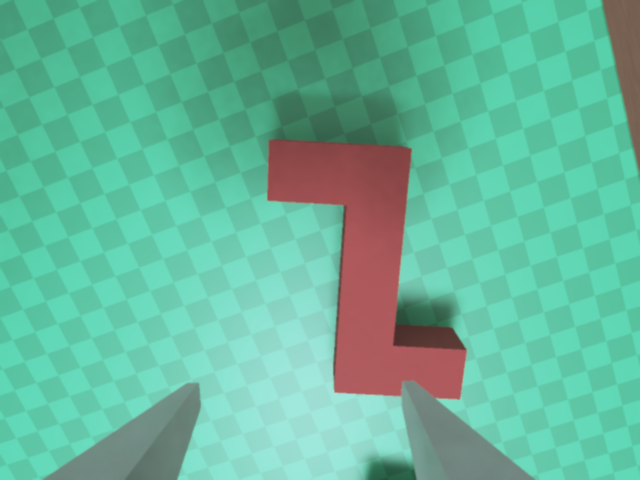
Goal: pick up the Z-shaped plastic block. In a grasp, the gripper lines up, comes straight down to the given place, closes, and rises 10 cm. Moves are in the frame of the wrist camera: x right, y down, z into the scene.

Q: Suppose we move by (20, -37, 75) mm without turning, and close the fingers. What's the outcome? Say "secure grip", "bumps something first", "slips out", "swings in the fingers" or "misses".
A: secure grip

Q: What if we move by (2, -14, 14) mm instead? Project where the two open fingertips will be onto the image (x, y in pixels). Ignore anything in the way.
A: (213, 348) and (400, 347)

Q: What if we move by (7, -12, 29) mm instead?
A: (233, 345) and (406, 343)

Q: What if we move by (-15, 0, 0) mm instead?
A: (160, 394) and (361, 392)

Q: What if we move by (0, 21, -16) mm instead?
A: (188, 471) and (409, 470)
